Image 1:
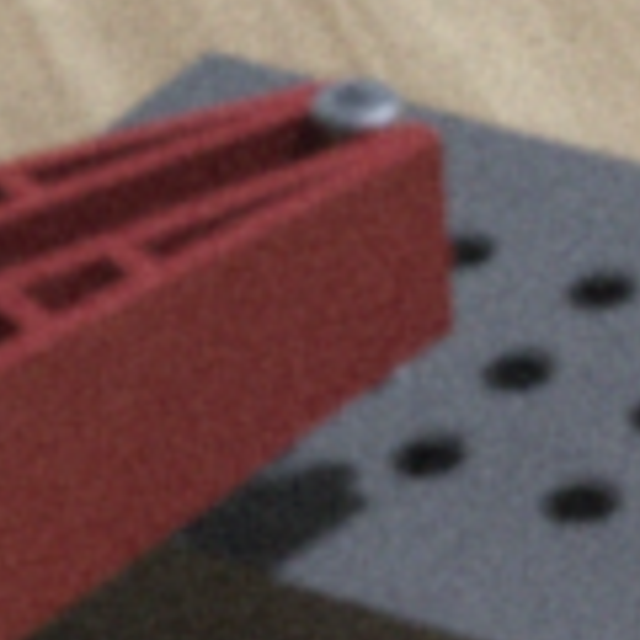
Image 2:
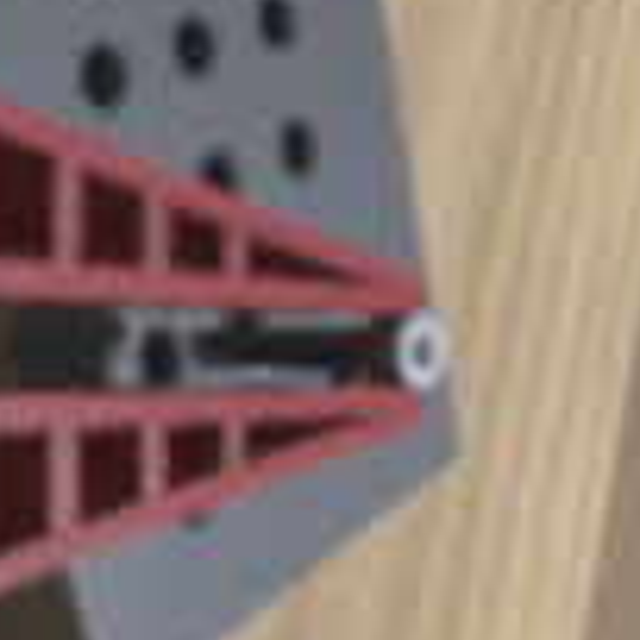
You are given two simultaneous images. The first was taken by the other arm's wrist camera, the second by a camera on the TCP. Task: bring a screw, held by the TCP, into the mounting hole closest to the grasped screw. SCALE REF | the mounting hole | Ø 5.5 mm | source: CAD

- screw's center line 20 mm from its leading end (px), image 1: (359, 131)
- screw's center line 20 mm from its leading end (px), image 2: (395, 350)
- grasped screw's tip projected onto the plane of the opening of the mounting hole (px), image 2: (140, 347)
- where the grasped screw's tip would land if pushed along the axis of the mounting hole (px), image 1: (383, 462)
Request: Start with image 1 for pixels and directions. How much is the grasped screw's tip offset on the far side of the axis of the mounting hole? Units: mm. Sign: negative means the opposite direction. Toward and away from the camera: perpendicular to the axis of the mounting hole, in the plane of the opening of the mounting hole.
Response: -0.9
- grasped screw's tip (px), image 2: (202, 347)
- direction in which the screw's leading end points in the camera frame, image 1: [-0.01, 0.84, 0.55]
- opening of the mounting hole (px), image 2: (162, 359)
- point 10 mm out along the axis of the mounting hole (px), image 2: (249, 360)
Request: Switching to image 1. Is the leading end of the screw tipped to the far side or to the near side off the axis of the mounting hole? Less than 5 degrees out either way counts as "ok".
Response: ok
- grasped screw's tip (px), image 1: (377, 378)
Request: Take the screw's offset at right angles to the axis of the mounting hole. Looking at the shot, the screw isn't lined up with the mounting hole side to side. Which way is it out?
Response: Left
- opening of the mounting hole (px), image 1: (424, 453)
